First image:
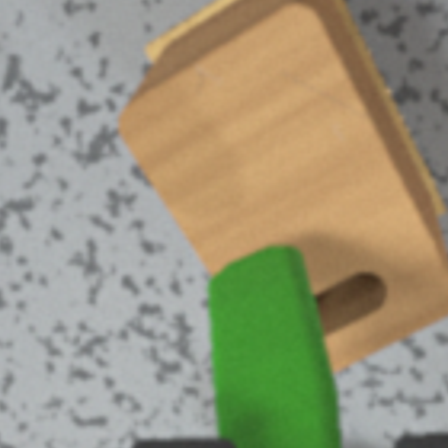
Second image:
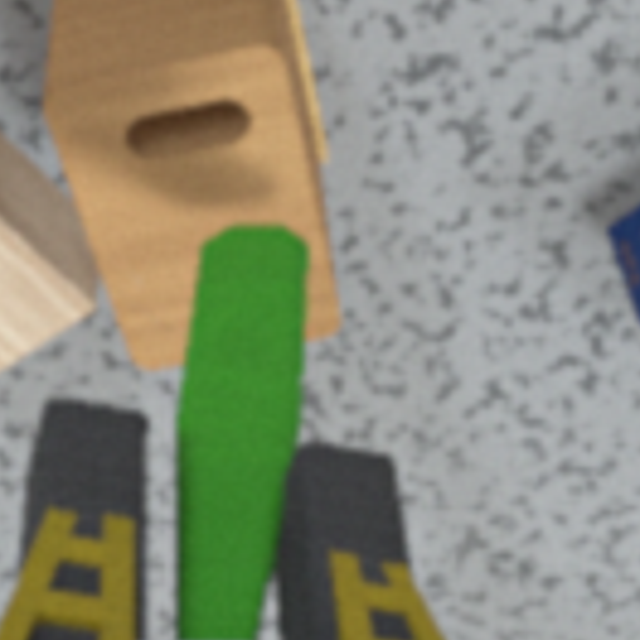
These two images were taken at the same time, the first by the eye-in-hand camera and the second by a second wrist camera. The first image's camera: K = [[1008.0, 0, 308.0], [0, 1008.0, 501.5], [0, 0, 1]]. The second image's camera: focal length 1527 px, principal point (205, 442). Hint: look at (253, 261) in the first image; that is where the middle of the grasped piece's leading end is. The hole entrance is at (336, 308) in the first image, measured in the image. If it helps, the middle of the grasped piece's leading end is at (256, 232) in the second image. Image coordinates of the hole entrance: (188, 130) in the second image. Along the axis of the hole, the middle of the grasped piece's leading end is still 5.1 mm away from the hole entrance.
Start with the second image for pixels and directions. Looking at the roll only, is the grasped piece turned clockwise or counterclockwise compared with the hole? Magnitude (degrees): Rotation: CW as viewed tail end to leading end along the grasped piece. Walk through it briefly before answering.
Across its leading end, its midline runs from (224, 234) to (289, 231)
Matched to the hole, that would run from (224, 237) to (288, 228)
So it's rolled about 8° clockwise
So: 8° clockwise
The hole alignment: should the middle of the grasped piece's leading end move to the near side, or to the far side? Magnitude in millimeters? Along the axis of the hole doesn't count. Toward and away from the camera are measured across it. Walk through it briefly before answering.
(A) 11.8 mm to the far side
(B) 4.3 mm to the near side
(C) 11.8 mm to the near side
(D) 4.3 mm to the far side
The second image: leading end at (256, 232), hole at (188, 130)
The first image: leading end at (253, 261), hole at (336, 308)
Let g be the gap along the axis, d the offset away from the second image's camera, and s the offset to the right in the second image
s ≈ 7.5 mm
In the second image it looks 12.5 mm out along the axis: 0.54 g + 0.84 d - 0.03 s = 12.5
In the first image it looks -6.3 mm out along the axis: 0.4 g - 0.88 d + 0.27 s = -6.3
Solving: g = 5.2 mm, d = 11.8 mm
So: C
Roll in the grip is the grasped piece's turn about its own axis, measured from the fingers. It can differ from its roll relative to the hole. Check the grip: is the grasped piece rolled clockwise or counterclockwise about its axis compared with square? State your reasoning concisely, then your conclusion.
Across its leading end, its midline runs from (224, 234) to (289, 231)
Square in the fingers, that would run from (225, 224) to (287, 241)
So it's rolled about 20° counterclockwise
So: Counterclockwise
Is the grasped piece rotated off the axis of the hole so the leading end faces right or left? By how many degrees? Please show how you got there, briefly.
Leading end at (256, 232)
50 mm back along its center line: (229, 511)
If it were straight, that would be at (280, 540)
The difference has a component of 50.1 px left
At about 10.36 px/mm, that's 50.1 / 10.36 = 4.8 mm
Its tail end leans asin(4.8 / 50) = 6° that way, so its leading end points right
So: 6° right
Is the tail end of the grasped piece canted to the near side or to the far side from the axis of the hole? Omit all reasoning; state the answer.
Near side
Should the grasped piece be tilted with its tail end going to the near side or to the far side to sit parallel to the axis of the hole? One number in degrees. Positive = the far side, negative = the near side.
5
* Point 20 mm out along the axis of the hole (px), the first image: (338, 373)
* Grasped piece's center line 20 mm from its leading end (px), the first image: (264, 333)
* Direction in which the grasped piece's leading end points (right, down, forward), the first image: [-0.11, -0.60, 0.79]
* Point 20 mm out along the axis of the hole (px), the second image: (190, 231)
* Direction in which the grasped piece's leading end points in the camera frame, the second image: [0.08, -0.64, 0.76]
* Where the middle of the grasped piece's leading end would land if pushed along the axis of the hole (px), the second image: (254, 207)
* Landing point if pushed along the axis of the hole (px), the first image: (255, 247)
